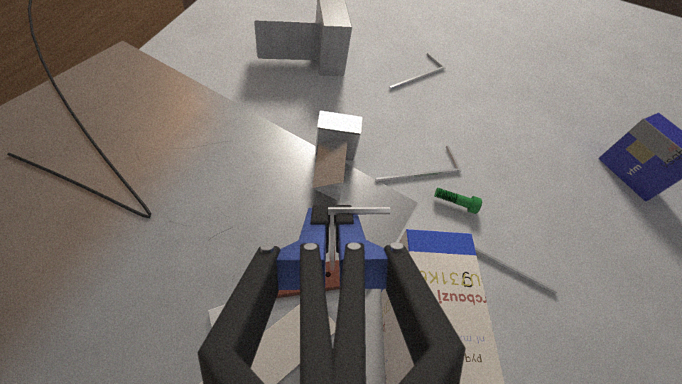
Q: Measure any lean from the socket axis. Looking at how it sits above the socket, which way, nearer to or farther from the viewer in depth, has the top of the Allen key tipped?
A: Toward the viewer
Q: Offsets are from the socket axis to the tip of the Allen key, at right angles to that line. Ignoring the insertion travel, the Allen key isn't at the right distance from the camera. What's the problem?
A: It's too far from the camera.
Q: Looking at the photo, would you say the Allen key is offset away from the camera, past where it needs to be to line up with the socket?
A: Yes
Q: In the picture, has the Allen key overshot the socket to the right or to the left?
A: It has overshot to the right.
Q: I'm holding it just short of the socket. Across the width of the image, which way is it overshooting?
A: To the right.
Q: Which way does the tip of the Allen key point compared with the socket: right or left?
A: Right
